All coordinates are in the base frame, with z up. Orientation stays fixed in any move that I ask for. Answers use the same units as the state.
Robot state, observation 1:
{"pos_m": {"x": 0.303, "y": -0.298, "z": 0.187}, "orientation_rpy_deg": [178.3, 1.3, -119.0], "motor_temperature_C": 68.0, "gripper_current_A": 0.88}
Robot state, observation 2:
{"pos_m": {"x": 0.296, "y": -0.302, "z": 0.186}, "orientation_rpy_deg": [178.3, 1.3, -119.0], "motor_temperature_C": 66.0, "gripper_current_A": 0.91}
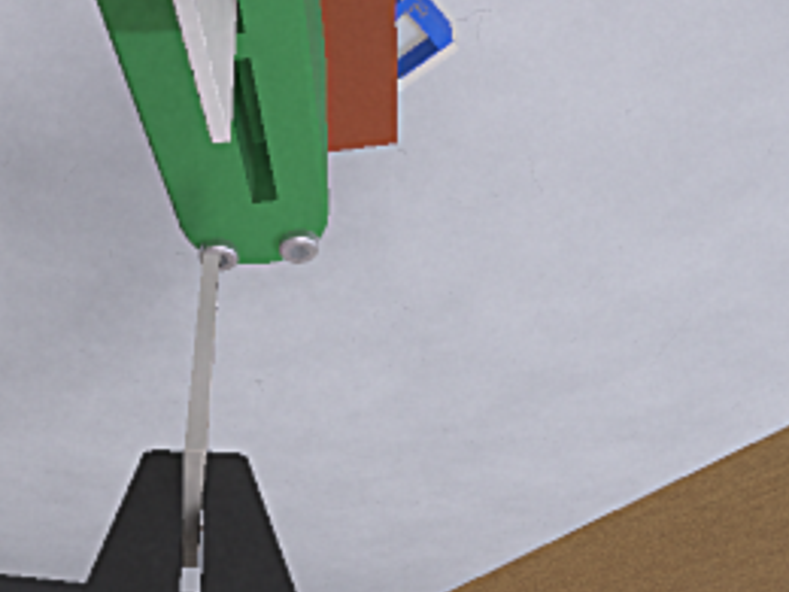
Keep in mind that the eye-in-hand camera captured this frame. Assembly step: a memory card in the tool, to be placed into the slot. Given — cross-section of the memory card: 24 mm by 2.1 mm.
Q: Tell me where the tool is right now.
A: {"x": 0.296, "y": -0.302, "z": 0.186}

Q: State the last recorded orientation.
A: [178.3, 1.3, -119.0]

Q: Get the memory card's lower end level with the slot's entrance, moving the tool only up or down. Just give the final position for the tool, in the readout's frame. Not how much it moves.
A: {"x": 0.296, "y": -0.302, "z": 0.159}
